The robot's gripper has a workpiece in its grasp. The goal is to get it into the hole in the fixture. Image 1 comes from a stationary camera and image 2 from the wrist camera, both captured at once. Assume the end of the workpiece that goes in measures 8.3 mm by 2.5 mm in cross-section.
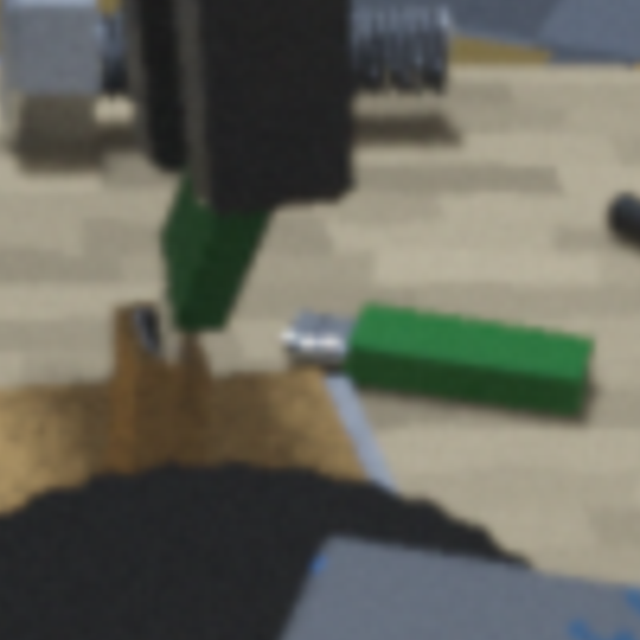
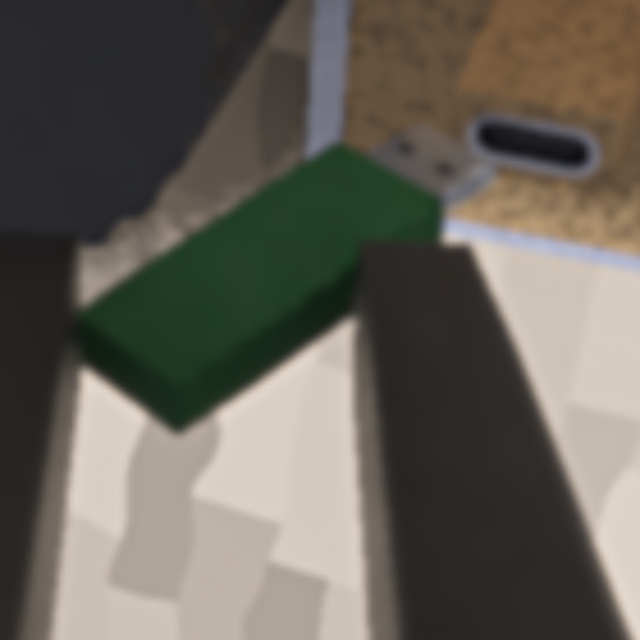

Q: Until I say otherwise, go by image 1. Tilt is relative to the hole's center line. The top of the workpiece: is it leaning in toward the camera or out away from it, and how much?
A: In toward the camera, 26 degrees

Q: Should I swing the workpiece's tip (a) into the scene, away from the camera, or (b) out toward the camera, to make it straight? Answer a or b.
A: b

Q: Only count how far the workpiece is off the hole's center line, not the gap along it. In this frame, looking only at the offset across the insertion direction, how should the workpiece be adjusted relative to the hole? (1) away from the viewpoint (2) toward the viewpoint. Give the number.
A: 1
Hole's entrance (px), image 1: (161, 330)
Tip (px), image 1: (173, 329)
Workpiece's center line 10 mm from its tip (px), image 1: (199, 265)
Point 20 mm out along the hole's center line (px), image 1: (171, 133)
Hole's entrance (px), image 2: (533, 145)
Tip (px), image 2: (455, 151)
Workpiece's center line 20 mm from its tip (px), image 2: (263, 281)
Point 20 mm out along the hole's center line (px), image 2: (474, 296)
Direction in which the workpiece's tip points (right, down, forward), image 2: [0.72, -0.44, 0.53]
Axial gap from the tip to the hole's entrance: 3 mm
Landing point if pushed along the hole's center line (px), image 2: (463, 132)
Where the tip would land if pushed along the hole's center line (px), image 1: (172, 357)
